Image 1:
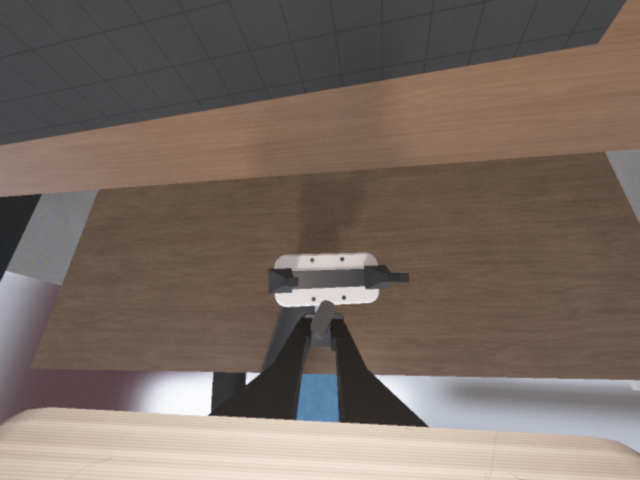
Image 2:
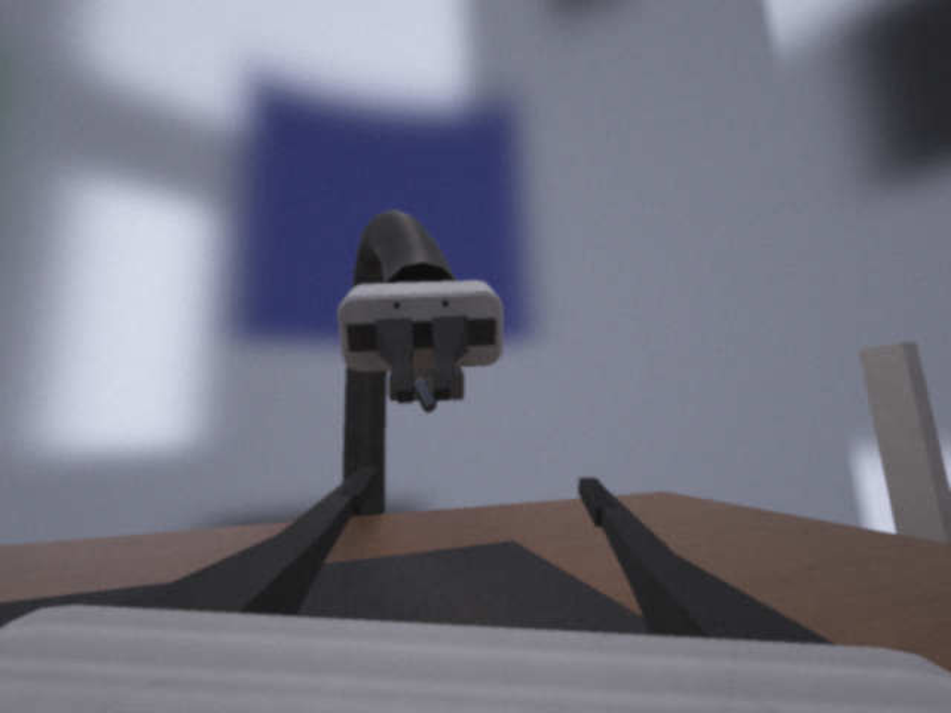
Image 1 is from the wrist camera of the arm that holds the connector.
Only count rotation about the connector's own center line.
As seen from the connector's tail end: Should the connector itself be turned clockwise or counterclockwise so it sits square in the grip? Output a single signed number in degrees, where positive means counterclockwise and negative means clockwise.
23
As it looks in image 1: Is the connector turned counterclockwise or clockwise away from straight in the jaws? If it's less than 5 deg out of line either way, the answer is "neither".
Clockwise
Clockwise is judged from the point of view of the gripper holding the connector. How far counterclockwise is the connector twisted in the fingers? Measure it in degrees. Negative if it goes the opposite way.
-23
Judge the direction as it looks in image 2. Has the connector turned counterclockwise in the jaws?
Yes
